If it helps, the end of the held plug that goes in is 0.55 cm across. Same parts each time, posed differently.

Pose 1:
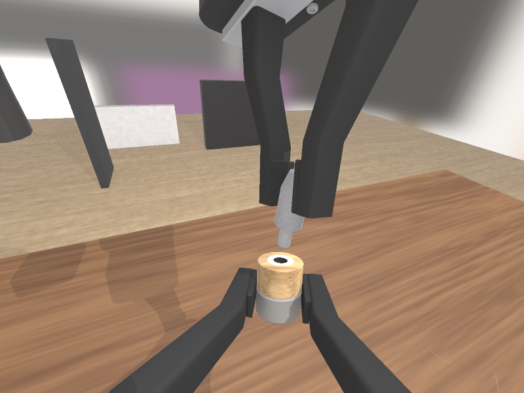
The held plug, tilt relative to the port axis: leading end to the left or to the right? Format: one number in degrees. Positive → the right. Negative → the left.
-8
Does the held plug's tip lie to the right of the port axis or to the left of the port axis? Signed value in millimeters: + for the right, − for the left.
0.9
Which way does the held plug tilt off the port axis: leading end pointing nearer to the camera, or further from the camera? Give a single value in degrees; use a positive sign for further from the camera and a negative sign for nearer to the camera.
17
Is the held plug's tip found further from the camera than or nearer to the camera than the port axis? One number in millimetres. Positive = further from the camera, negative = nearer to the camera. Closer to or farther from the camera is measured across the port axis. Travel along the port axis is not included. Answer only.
-1.3
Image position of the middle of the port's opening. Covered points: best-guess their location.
[280, 260]
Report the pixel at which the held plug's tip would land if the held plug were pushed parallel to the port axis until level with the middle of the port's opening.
[282, 261]

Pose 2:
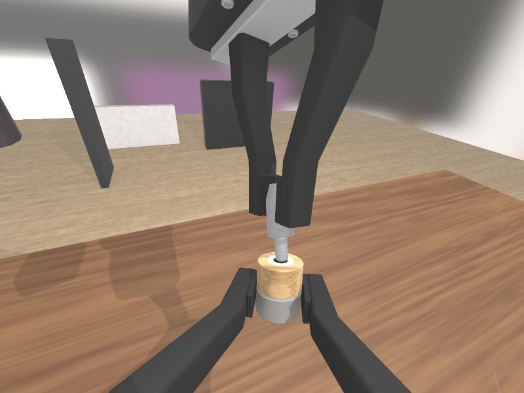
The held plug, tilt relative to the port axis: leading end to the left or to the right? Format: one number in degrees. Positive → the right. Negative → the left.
6
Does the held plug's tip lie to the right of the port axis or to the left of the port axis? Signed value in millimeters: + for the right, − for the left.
0.6
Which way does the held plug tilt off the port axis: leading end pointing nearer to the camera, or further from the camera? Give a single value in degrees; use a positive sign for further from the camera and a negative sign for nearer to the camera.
-7
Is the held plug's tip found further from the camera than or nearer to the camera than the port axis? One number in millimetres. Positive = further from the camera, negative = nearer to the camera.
-1.3
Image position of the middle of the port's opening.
[280, 260]
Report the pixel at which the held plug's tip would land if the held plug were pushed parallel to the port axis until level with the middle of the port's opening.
[281, 261]

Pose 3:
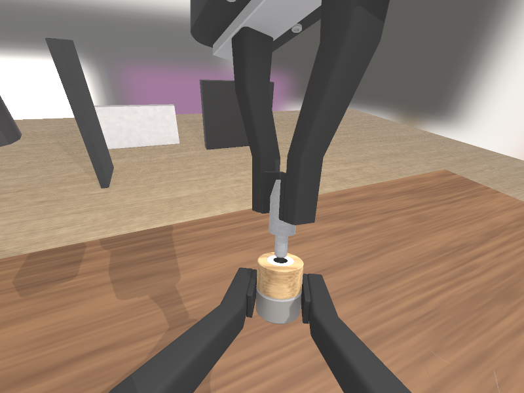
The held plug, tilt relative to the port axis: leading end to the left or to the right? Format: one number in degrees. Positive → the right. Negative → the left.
0
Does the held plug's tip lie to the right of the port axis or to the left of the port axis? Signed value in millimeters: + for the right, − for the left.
0.0
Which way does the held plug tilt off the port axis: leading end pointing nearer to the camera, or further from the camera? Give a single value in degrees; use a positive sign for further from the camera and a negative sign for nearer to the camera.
0
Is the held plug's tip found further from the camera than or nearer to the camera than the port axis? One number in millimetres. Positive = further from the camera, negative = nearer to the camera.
0.0
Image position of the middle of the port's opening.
[280, 260]
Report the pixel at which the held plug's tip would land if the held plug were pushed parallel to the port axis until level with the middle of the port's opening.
[280, 260]

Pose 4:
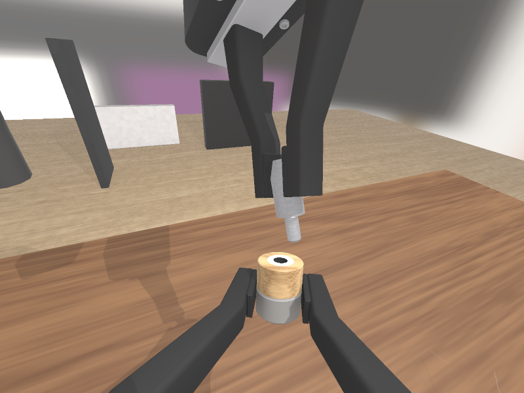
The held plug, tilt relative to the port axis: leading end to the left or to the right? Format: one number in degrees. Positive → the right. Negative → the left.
12
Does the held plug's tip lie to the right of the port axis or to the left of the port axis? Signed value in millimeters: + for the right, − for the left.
5.5
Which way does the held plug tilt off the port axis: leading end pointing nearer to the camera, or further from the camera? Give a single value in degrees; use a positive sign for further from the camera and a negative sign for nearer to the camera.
-1
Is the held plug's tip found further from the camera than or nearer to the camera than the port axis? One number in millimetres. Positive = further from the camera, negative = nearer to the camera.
-5.1
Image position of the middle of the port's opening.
[280, 260]
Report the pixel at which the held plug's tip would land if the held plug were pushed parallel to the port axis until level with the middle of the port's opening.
[293, 266]
